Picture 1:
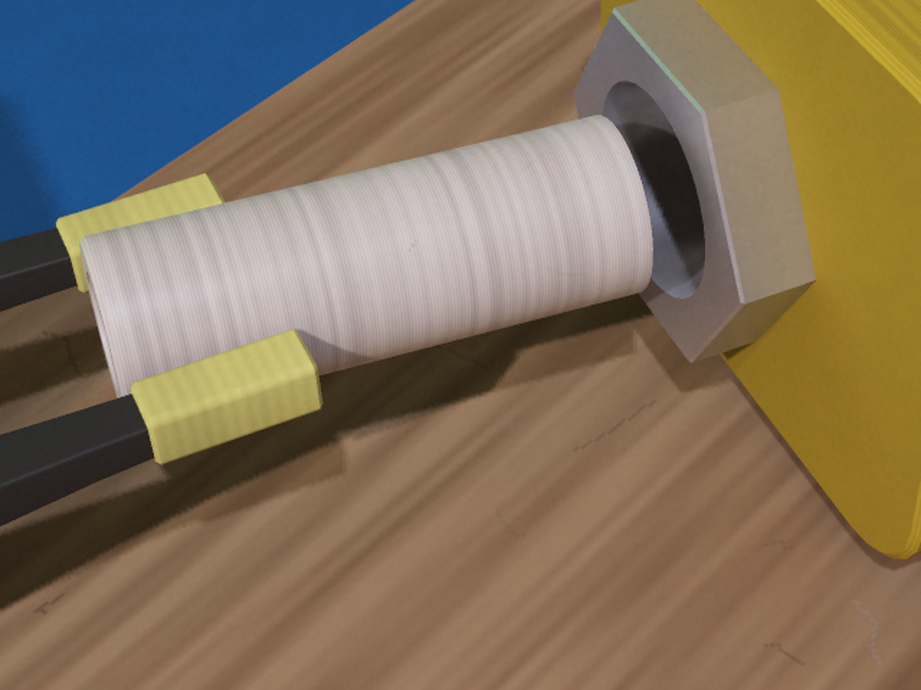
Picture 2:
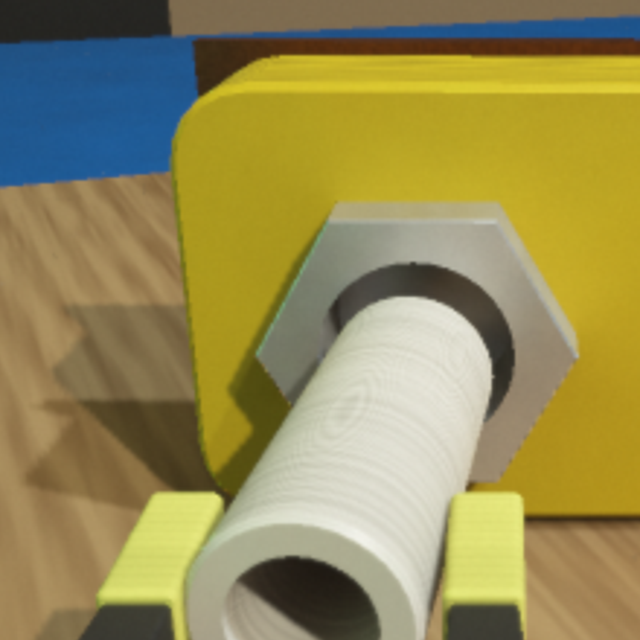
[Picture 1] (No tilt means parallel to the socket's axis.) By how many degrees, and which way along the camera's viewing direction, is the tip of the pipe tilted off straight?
2° toward the camera
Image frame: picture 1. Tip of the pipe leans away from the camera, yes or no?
No
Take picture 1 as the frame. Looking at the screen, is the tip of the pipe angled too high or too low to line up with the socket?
Too low
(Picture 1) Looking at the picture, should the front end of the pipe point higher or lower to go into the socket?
higher
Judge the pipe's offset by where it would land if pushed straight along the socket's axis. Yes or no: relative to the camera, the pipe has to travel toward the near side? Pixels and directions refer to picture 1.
Yes
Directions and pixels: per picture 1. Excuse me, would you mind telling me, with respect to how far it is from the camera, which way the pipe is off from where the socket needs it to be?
Too far from the camera
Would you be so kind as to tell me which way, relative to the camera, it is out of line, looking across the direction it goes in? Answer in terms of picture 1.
Away from the camera
